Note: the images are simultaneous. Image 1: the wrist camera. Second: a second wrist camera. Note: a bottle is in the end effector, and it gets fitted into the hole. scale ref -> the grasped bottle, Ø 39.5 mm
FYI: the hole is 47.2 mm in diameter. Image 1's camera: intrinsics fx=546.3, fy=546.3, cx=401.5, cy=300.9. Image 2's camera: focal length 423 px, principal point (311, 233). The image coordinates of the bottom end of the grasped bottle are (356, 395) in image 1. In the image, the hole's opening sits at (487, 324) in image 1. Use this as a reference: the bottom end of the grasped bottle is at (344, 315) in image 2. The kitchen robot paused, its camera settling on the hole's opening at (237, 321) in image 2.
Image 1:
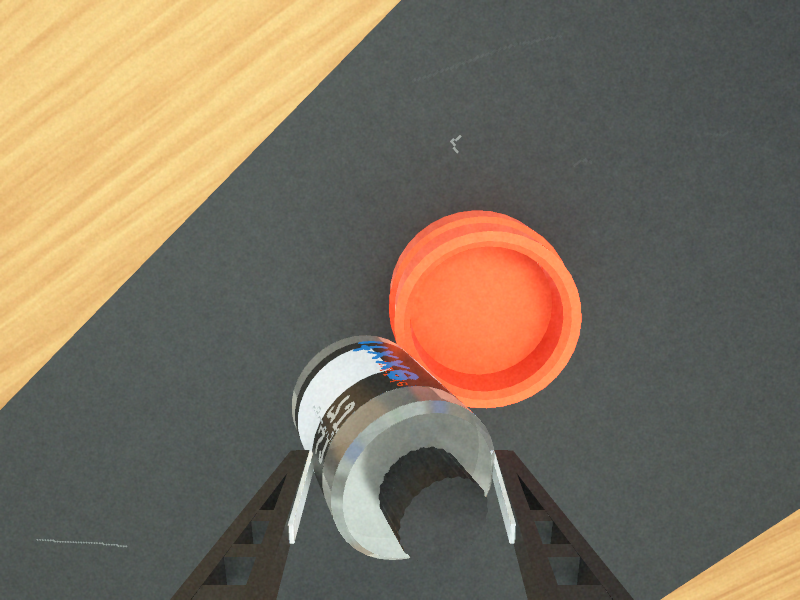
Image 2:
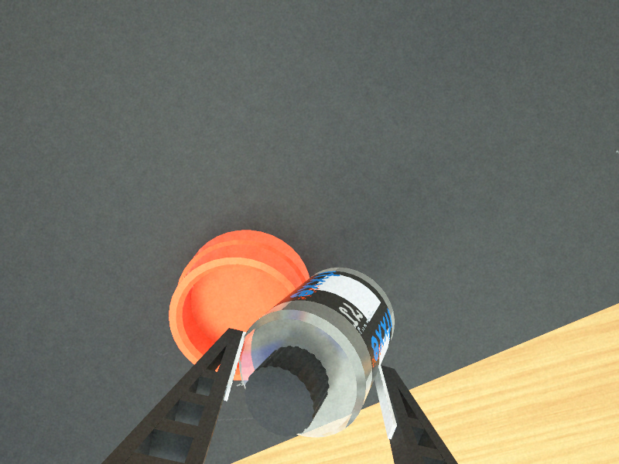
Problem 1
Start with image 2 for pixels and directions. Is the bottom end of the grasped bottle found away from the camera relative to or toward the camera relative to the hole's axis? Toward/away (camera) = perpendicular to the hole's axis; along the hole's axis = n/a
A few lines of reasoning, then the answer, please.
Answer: Image 2: leading end at (344, 315), hole at (237, 321)
Image 1: leading end at (356, 395), hole at (487, 324)
Let g be the gap along the axis, d the offset away from image 2's camera, and s the offset to the right in image 2
s ≈ 42.5 mm
In image 2 it looks -14.4 mm out along the axis: 0.5 g + 0.84 d - 0.2 s = -14.4
In image 1 it looks 3.7 mm out along the axis: 0.36 g - 0.9 d - 0.26 s = 3.7
Solving: g = 9.4 mm, d = -12.6 mm
=> toward
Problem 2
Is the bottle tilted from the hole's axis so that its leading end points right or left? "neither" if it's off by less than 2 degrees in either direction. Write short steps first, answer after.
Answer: Leading end at (344, 315)
50 mm back along its center line: (294, 380)
If it were straight, that would be at (358, 401)
The difference has a component of 64.6 px left
At about 3.58 px/mm, that's 64.6 / 3.58 = 18.0 mm
Its tail end leans asin(18.0 / 50) = 21° that way, so its leading end points right
=> right
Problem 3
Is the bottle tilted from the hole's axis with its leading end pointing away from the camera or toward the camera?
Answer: away
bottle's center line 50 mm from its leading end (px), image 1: (423, 490)
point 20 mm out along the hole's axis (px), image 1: (498, 348)
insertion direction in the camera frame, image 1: [0.00, -0.29, 0.96]
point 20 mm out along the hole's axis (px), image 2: (228, 348)
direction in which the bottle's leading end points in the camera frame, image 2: [0.35, -0.19, 0.92]
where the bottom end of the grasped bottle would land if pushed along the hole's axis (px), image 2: (342, 304)
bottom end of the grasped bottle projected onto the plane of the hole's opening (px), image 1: (358, 382)
